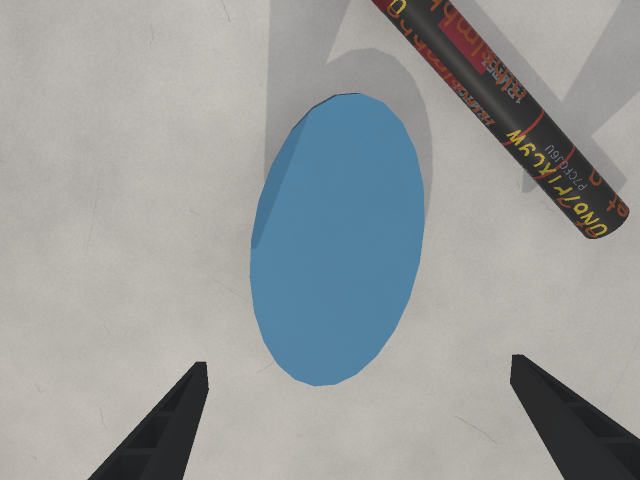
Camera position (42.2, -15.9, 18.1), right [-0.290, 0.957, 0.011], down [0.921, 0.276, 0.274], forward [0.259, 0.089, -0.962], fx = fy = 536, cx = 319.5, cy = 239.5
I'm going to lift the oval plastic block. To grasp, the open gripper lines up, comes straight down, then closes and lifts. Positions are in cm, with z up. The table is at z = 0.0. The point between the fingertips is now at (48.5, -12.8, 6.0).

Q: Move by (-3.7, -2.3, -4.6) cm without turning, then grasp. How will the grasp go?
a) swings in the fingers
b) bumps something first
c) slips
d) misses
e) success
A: e

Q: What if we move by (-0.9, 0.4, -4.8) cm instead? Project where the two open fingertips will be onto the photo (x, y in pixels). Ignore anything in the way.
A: (254, 281) and (483, 276)

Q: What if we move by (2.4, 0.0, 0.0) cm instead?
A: (186, 451) and (477, 445)

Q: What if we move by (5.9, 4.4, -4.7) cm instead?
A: (308, 476) and (514, 471)
